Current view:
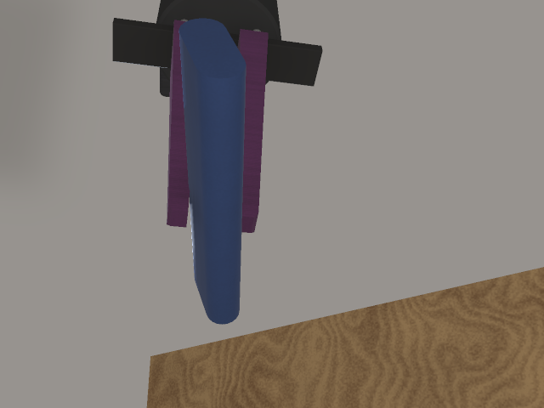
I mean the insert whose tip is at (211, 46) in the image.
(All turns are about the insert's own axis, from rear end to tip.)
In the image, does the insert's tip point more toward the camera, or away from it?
Toward
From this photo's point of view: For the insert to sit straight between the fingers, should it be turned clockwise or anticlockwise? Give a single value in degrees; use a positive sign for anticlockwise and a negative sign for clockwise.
-18
